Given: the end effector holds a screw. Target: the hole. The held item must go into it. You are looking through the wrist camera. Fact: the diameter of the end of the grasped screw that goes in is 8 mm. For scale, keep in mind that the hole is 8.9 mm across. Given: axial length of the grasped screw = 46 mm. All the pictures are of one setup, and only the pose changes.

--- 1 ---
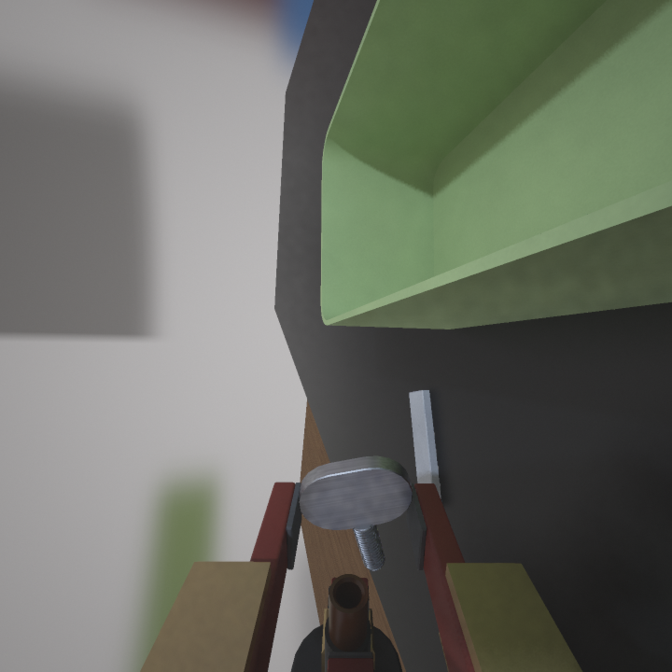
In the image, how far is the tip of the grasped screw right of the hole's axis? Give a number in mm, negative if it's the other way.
8.3
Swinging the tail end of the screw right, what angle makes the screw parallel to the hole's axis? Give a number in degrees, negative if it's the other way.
12
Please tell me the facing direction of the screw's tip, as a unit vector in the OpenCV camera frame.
[0.21, 0.89, 0.41]

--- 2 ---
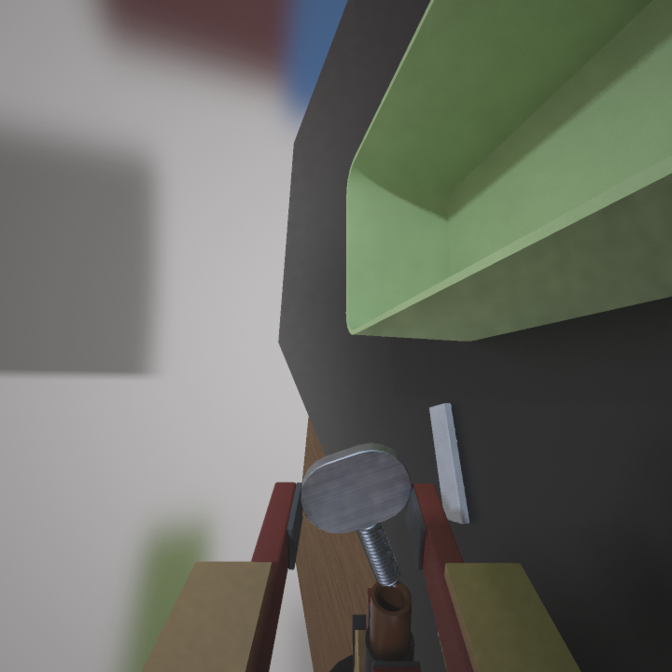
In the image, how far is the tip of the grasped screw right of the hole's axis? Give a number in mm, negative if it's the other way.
-0.9
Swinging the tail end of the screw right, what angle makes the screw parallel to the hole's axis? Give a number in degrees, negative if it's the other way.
20
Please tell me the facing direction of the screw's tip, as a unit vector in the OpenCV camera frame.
[0.34, 0.93, 0.14]

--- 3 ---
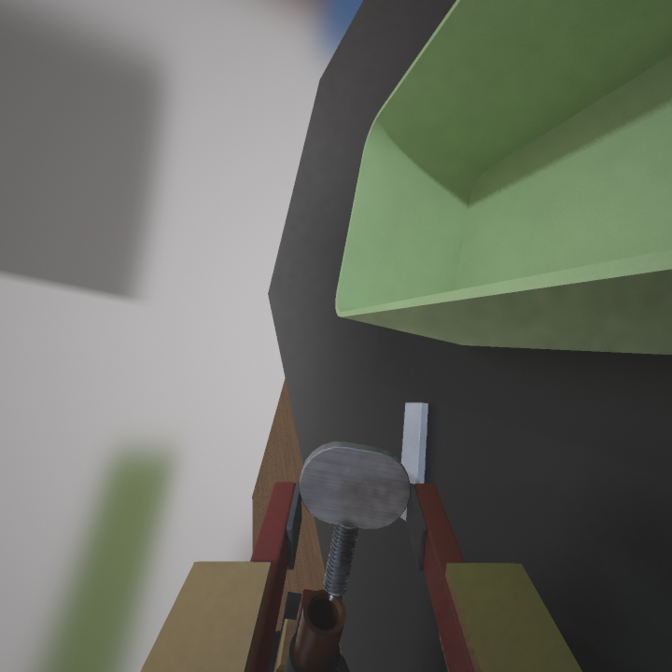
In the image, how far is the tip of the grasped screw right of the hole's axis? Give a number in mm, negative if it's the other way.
1.2
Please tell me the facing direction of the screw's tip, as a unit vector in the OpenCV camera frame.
[-0.19, 0.98, 0.02]

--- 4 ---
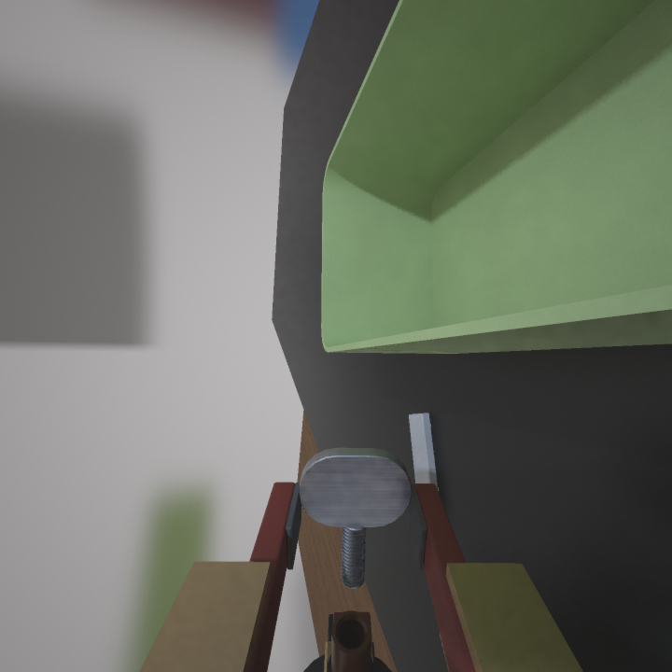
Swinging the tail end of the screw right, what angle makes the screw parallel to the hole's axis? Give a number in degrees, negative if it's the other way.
0
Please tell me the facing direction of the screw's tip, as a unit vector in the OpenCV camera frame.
[-0.02, 0.98, 0.17]

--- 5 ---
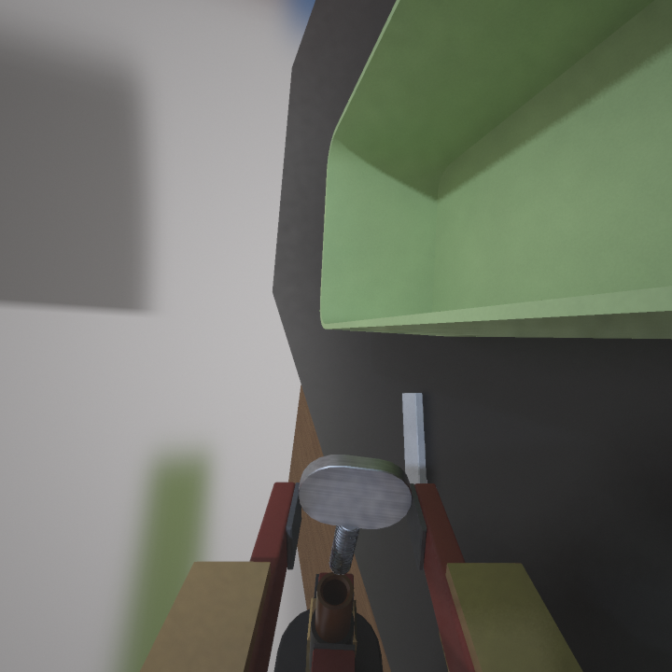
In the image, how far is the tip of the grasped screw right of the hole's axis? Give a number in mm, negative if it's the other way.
1.0
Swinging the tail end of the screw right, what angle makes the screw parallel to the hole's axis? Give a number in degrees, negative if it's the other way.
-5
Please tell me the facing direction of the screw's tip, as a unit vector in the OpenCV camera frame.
[-0.15, 0.92, 0.37]

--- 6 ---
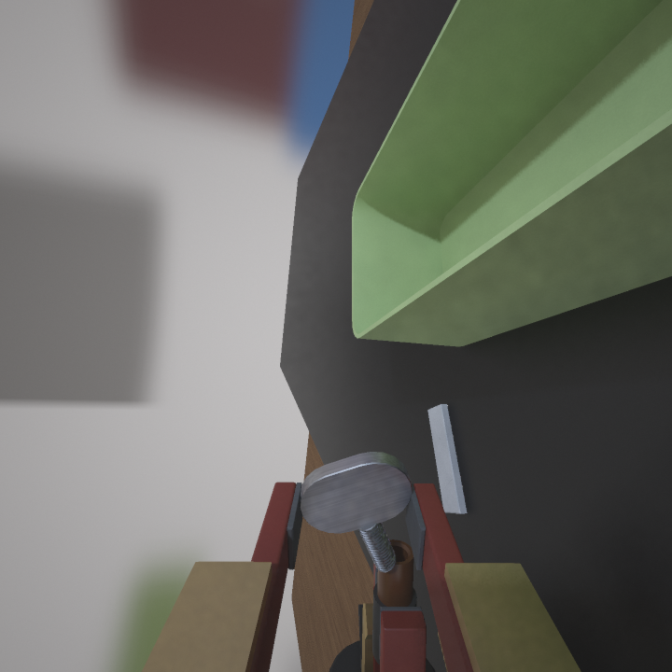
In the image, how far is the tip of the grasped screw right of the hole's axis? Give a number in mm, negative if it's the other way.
-3.5
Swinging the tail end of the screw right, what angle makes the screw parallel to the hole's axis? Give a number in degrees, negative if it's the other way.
17
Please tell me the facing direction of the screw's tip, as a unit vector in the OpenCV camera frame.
[0.32, 0.87, 0.36]

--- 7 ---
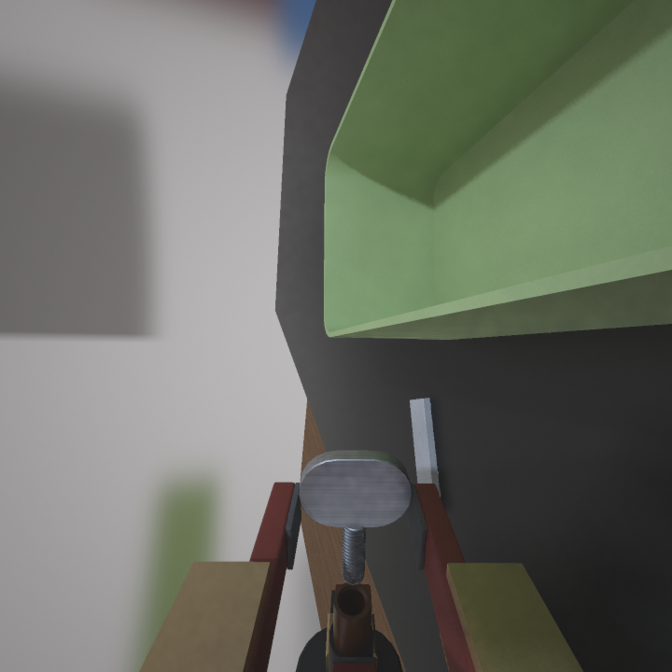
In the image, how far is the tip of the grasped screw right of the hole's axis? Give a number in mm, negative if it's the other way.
0.0
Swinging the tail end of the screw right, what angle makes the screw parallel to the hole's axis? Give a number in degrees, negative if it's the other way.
0
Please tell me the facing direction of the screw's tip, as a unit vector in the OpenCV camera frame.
[-0.02, 0.97, 0.24]

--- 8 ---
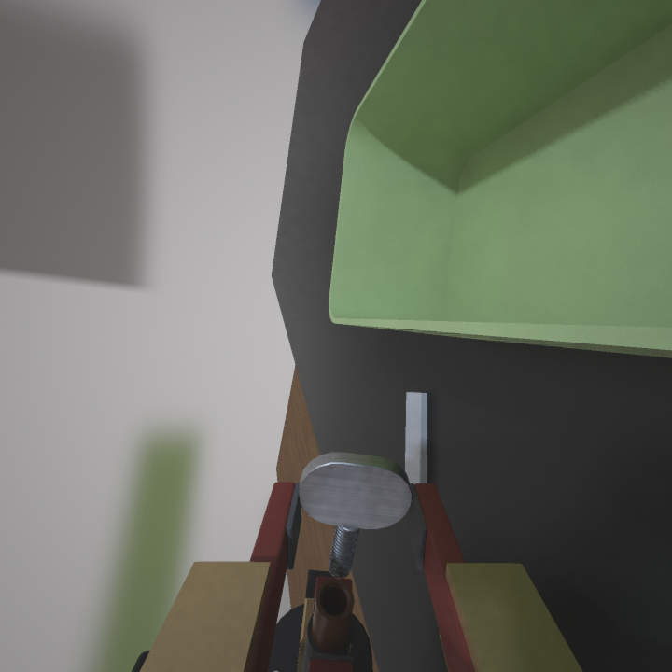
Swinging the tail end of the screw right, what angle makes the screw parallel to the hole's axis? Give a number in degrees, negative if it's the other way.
-2
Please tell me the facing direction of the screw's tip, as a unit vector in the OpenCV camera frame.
[-0.16, 0.93, 0.32]
